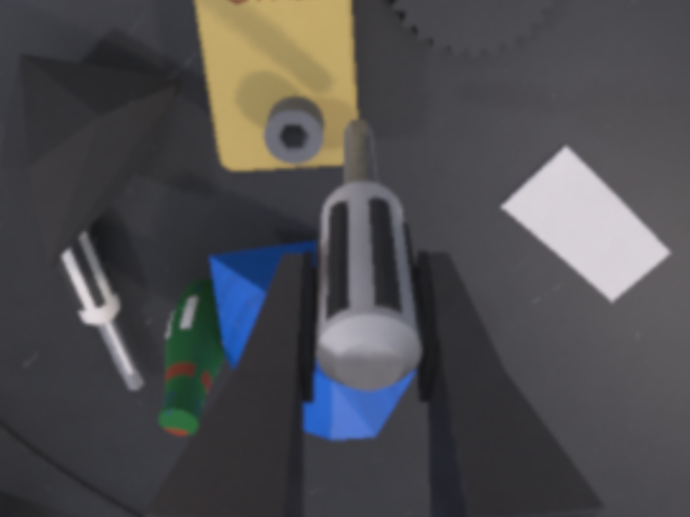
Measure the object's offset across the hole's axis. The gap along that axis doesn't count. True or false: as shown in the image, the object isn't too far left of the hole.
True

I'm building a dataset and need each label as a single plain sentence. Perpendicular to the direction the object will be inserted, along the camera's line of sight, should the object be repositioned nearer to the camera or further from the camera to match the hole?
It should be repositioned further from the camera.

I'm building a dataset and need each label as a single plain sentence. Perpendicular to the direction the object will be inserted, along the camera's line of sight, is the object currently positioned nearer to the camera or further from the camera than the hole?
It is positioned nearer to the camera.

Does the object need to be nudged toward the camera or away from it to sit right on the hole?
Away from it
